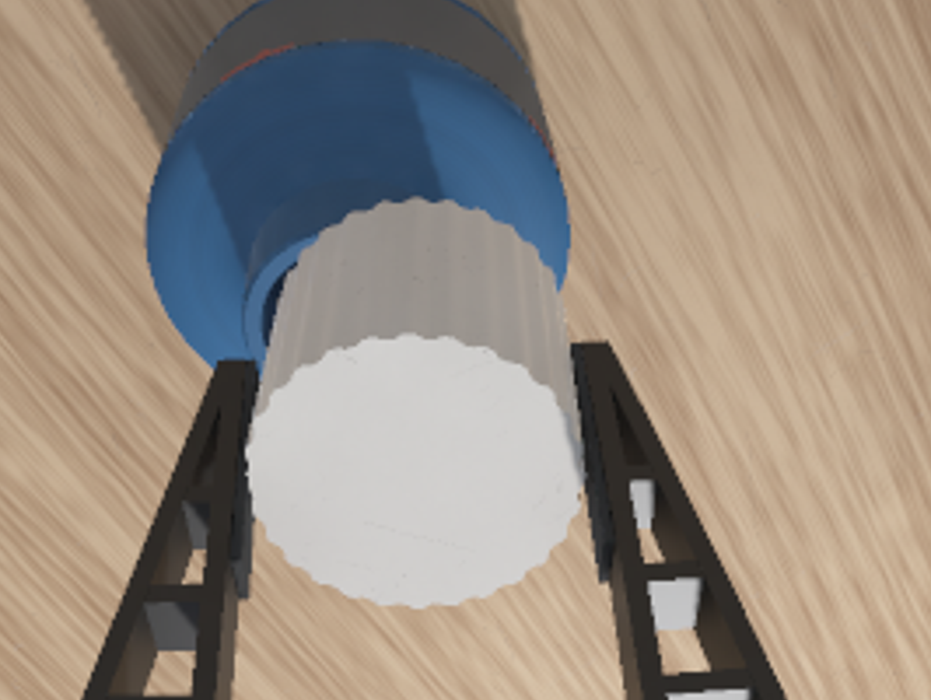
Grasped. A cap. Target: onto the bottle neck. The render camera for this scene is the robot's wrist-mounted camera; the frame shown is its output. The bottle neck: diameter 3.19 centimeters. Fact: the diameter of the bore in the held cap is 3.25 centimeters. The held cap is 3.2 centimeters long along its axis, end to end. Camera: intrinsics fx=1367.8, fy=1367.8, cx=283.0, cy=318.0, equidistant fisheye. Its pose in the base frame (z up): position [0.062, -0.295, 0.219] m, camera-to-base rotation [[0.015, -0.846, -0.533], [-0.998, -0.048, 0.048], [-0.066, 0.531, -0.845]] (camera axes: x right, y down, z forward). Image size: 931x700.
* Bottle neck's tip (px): [353, 326]
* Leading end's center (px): [421, 329]
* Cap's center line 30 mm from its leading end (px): [414, 471]
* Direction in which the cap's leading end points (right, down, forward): [0.11, -0.50, 0.86]
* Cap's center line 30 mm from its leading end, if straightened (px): [425, 479]
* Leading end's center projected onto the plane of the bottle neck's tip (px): [418, 264]
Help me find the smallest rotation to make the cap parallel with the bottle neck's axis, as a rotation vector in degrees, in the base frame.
[2, -2, 0]
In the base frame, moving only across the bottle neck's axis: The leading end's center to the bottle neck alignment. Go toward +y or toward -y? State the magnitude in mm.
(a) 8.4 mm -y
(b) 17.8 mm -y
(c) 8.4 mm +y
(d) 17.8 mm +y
c
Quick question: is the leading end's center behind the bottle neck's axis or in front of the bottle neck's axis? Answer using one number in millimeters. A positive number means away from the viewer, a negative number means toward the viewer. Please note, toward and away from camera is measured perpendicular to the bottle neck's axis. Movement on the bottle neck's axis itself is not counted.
-10.0
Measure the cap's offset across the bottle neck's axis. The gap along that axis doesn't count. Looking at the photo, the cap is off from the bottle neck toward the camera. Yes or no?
Yes
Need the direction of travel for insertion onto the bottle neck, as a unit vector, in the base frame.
[0.00, 0.00, -1.00]
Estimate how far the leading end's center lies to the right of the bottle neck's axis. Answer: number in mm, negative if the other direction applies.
8.9
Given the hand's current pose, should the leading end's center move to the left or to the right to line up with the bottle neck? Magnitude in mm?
Left, 8.9 mm
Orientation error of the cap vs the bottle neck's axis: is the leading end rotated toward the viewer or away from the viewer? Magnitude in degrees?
Away, 2 degrees
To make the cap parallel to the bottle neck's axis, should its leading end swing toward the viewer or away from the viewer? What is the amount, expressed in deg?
Toward, 2 degrees
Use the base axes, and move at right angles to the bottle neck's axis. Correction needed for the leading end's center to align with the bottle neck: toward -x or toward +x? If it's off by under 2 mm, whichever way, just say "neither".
-x
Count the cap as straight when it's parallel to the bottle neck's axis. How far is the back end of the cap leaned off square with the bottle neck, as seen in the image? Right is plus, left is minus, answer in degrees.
-2°
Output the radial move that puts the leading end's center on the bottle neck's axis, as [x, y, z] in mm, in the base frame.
[-10.4, 8.4, 0.0]
